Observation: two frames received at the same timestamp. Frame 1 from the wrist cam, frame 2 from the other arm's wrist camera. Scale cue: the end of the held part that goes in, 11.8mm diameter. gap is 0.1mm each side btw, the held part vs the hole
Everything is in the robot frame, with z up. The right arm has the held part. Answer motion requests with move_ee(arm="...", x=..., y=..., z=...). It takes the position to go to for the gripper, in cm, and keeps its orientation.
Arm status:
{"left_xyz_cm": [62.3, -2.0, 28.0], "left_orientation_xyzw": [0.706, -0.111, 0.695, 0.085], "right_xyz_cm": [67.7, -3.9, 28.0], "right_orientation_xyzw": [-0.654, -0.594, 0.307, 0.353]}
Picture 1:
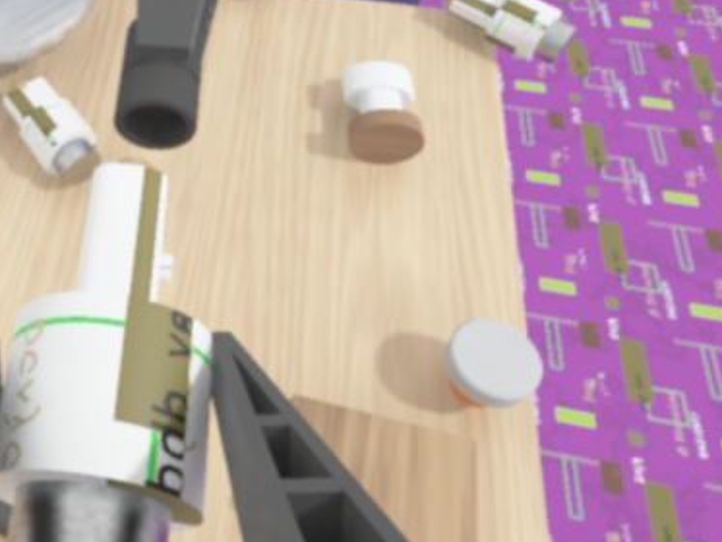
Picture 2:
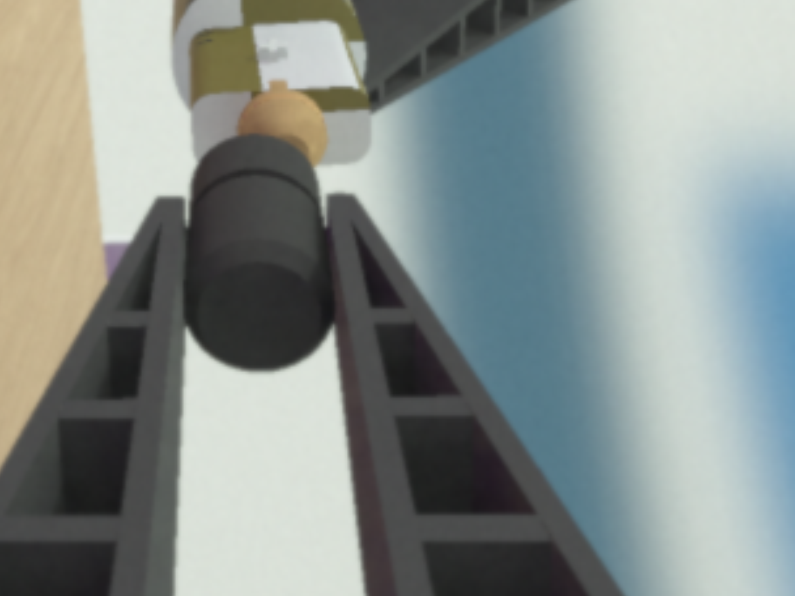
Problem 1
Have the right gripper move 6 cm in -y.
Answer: move_ee(arm="right", x=67.7, y=-9.9, z=28.0)

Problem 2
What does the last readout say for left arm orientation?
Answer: [0.706, -0.111, 0.695, 0.085]
